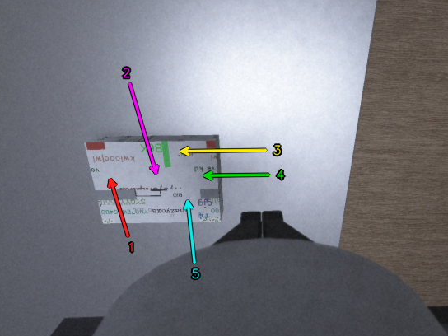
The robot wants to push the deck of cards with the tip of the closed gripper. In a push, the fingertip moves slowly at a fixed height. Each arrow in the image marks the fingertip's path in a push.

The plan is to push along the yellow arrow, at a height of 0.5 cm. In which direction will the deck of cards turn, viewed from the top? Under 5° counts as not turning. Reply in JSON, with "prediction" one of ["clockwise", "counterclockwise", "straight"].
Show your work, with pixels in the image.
The push goes from [265, 150] to [181, 151].
In the image, it goes mostly left.
The center of mass is at [160, 179].
The push's line passes above the center of mass.
Pushing left, above the center of mass, turns it counterclockwise.
Answer: {"prediction": "counterclockwise"}
